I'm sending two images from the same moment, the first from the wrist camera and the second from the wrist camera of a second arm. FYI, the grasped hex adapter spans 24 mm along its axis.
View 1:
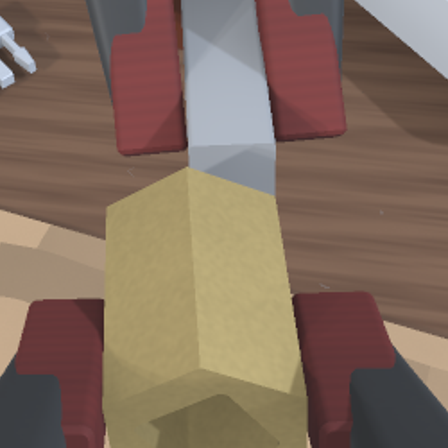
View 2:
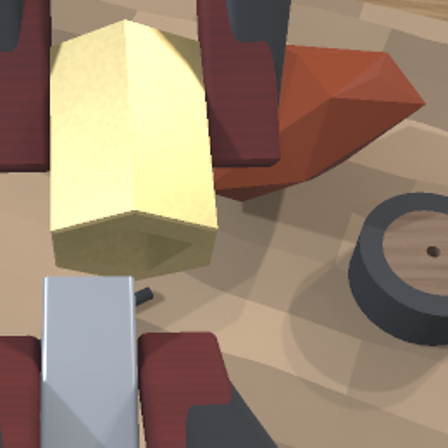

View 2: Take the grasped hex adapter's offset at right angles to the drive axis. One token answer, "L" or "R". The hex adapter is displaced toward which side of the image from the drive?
R
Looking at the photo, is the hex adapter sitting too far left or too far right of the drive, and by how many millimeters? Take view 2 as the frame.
Too far right, 5 mm
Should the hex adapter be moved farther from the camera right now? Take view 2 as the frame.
No
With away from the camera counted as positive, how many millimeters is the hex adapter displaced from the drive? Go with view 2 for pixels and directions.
2 mm
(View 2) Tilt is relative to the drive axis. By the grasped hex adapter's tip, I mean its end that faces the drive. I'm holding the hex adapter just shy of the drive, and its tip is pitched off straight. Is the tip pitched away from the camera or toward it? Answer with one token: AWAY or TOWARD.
AWAY
